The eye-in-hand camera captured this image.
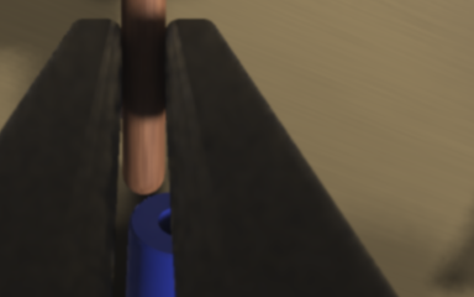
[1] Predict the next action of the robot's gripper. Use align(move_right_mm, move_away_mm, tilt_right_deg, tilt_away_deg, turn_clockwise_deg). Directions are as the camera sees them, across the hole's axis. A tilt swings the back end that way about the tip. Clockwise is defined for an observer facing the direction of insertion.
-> align(5.3, 4.6, 3, -10, 0)
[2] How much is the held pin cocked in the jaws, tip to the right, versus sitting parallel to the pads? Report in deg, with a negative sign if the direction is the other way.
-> 0
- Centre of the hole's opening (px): [180, 222]
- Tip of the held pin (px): [143, 191]
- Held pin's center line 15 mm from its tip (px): [143, 85]
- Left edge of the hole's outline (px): [157, 220]
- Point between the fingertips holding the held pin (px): [143, 60]
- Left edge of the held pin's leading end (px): [133, 191]
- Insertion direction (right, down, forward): [-0.04, 0.86, 0.51]
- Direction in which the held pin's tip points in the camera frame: [0.00, 0.94, 0.35]
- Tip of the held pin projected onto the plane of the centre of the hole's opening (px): [140, 241]
